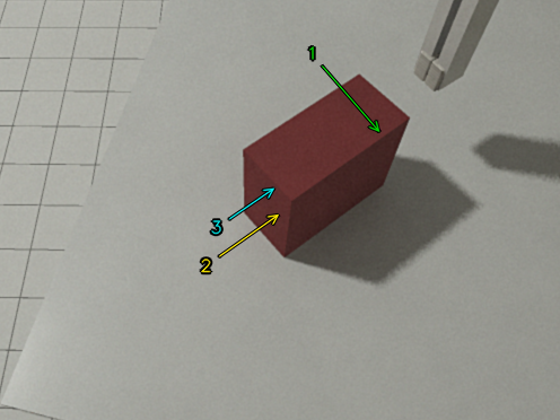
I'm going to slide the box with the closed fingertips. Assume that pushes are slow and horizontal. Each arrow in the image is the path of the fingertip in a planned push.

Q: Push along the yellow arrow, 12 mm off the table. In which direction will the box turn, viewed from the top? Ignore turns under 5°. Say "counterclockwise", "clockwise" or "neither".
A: neither
